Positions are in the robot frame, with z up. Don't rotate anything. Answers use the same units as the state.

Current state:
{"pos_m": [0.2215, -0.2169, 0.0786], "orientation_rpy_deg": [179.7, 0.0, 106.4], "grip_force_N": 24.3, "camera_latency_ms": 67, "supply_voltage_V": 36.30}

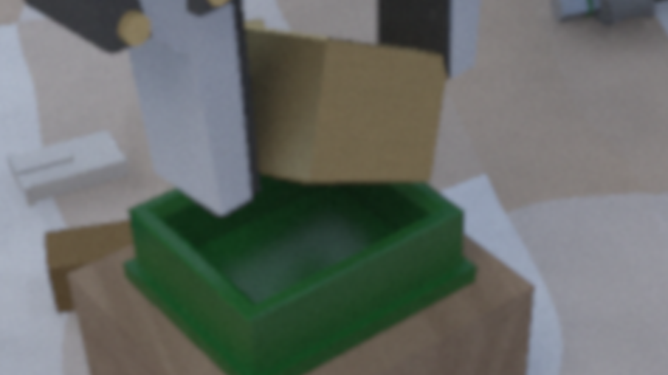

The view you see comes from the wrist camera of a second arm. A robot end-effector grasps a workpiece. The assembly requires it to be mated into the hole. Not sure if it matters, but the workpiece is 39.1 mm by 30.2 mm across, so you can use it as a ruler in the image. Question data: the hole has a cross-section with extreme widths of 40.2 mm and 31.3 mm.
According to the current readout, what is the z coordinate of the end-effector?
0.0786
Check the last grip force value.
24.3 N
